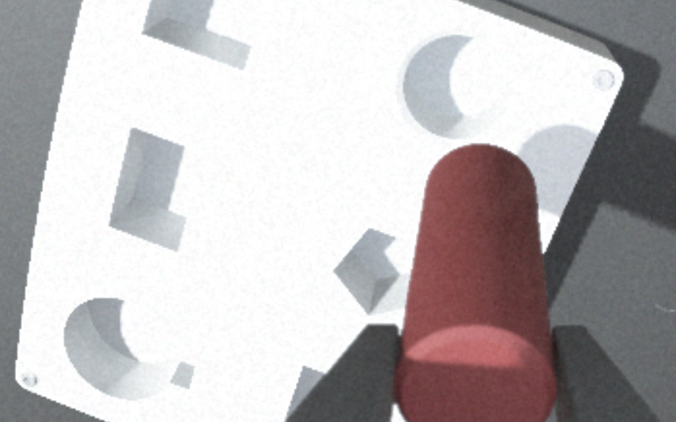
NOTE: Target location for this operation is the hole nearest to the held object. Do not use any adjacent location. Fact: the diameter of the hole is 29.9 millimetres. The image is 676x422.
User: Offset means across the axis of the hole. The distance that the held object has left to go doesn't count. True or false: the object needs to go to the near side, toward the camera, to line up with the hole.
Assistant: True
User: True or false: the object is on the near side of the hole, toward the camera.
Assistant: False
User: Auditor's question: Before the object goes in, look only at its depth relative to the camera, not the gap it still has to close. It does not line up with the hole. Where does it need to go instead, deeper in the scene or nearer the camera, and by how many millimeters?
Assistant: Nearer the camera, 15.6 mm
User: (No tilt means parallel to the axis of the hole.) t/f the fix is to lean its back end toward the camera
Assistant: true
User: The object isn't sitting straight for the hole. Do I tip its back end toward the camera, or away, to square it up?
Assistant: Toward
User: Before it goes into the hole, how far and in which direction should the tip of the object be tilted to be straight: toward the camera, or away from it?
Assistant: 3° away from the camera
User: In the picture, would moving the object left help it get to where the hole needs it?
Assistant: Yes
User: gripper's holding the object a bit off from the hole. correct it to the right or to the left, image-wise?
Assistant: to the left
